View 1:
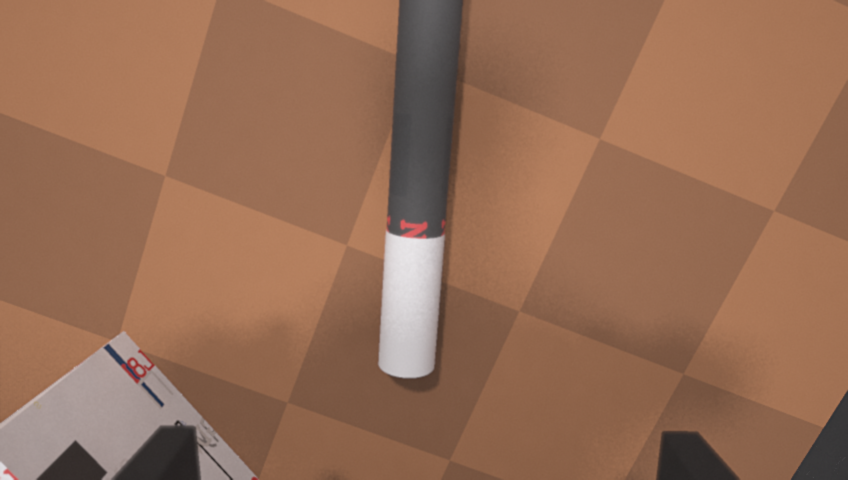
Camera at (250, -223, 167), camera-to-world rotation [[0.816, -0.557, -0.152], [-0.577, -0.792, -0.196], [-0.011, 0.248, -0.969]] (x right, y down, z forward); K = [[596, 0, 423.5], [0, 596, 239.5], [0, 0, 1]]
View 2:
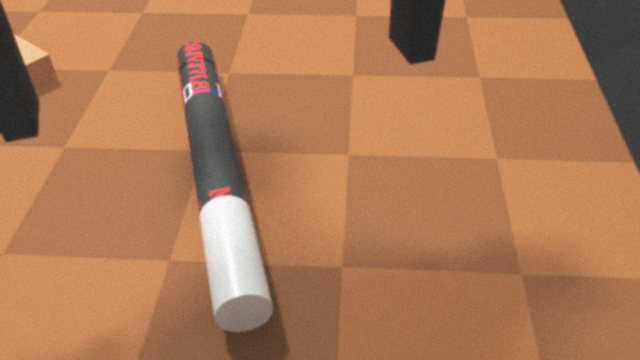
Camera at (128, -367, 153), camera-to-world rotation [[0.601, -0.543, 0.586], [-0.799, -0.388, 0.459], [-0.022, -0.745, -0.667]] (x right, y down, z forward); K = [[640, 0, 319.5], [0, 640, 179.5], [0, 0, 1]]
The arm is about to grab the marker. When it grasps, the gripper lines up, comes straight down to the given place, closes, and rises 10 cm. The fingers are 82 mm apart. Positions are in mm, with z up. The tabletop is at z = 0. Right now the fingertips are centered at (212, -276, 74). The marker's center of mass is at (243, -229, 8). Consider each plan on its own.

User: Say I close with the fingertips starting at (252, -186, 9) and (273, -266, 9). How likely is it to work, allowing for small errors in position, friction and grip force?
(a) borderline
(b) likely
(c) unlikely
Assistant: a

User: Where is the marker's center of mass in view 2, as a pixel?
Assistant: (214, 157)

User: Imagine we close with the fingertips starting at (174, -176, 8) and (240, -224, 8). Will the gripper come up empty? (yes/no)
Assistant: yes

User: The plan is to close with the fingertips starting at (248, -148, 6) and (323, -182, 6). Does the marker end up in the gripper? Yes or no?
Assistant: No

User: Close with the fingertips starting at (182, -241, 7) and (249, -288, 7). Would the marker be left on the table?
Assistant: No.

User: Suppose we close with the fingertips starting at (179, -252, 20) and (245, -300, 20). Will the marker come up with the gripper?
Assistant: No

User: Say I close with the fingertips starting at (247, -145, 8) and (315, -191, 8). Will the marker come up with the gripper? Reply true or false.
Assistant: true

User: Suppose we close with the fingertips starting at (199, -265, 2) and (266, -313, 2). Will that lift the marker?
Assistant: Yes.
